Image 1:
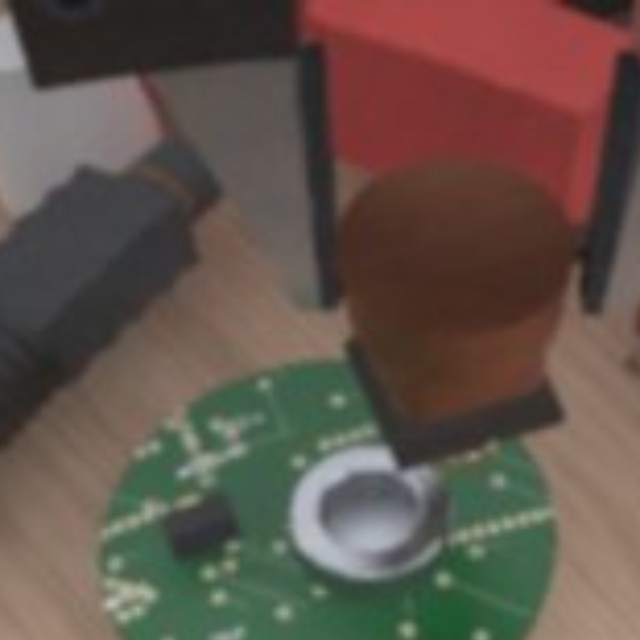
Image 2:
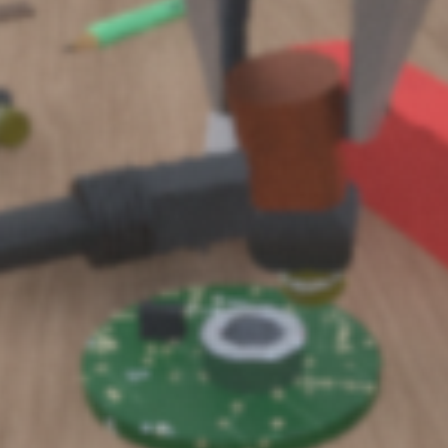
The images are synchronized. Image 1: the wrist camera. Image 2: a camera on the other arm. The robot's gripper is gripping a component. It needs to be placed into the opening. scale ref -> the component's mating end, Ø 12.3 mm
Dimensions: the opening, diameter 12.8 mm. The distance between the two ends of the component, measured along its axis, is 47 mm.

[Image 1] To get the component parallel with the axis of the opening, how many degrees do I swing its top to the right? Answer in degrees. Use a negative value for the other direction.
2
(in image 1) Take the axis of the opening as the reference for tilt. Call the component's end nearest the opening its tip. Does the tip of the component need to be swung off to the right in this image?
No.
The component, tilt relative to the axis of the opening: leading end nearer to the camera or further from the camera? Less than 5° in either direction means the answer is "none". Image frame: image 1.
Further
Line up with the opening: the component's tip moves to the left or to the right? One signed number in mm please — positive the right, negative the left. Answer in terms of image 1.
-10.1
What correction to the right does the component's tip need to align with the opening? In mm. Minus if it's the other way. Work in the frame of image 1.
-10.1
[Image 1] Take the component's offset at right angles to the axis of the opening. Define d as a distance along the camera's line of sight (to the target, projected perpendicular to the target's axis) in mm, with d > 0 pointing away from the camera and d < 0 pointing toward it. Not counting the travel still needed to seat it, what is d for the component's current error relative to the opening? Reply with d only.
6.3
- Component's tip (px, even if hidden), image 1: [453, 430]
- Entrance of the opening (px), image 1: [370, 508]
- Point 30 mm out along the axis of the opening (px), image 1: [360, 371]
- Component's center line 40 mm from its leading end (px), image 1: [454, 277]
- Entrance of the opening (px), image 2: [253, 330]
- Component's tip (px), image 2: [314, 287]
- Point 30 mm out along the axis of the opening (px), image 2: [251, 190]
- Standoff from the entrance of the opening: 9.2 mm
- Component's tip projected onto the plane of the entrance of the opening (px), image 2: [313, 329]
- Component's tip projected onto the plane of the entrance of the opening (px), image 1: [450, 468]
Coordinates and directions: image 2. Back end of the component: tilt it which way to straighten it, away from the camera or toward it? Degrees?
Away from the camera, 10°
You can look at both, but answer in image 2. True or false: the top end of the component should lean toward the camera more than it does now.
False
